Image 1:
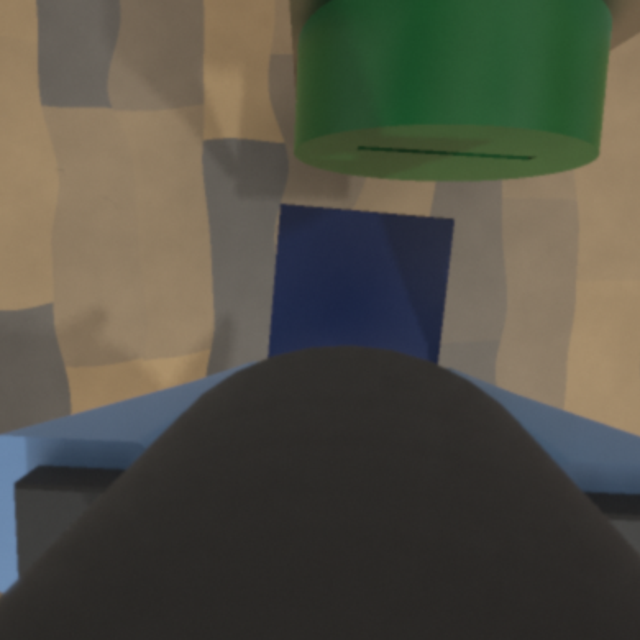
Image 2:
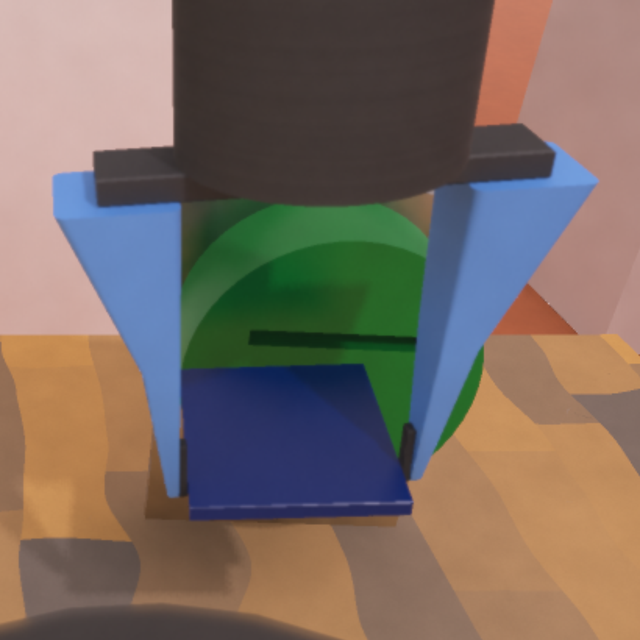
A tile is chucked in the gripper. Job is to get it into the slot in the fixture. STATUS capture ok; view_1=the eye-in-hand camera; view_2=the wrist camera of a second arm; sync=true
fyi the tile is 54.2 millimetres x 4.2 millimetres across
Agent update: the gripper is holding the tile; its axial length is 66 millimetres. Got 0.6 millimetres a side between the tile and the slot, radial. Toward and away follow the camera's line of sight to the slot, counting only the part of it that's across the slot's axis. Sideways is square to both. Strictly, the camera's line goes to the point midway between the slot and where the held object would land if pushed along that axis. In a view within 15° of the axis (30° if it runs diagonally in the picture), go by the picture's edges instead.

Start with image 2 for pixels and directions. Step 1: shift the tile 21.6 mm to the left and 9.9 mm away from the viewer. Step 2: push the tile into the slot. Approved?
Not yet. That move goes the wrong way. Swing the tile's back end 2.2 degrees to the right, pivoting on its leading end. Turn it 6.3 degrees clockwise, as seen from its back end. Move the tile 21.6 mm to the right and 9.9 mm away from the viewer. Then slide it straight in.
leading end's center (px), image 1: (366, 211)
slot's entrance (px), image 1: (446, 153)
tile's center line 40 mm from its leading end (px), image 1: (354, 336)
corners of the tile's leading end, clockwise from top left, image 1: (280, 203), (455, 218), (451, 219), (282, 204)
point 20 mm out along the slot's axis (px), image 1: (441, 217)
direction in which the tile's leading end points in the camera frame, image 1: [0.09, -0.99, -0.08]
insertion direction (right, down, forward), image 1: [0.05, -1.00, -0.09]
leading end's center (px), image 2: (270, 372)
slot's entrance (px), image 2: (336, 341)
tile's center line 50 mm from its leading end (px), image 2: (292, 472)
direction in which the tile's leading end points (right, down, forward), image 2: [0.02, -0.58, 0.81]
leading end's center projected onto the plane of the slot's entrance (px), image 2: (261, 340)
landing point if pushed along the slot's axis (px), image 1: (370, 149)
